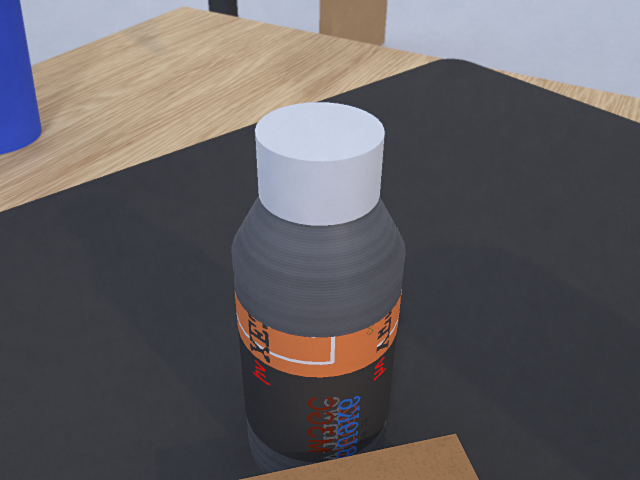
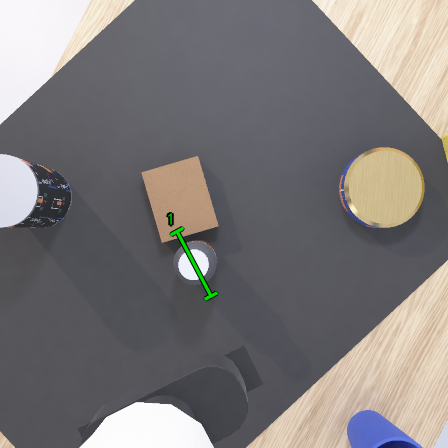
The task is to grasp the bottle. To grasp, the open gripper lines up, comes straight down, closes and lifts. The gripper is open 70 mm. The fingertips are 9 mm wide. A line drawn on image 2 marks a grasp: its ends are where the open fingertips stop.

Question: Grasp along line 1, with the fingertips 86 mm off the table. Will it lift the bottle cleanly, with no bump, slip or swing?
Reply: Yes.

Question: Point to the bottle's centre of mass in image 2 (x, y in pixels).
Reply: (196, 261)
